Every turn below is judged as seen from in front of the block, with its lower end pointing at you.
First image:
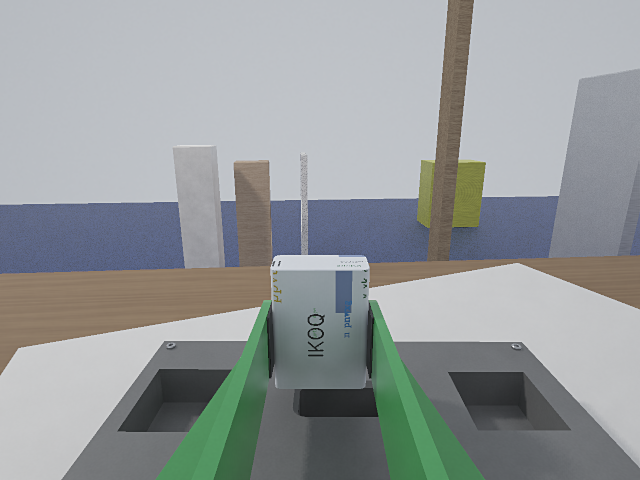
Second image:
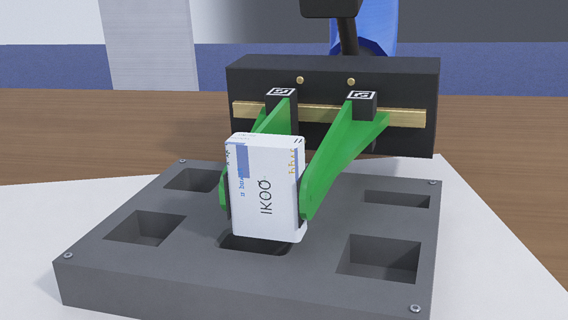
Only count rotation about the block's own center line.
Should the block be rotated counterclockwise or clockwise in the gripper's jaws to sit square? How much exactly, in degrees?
0.0°
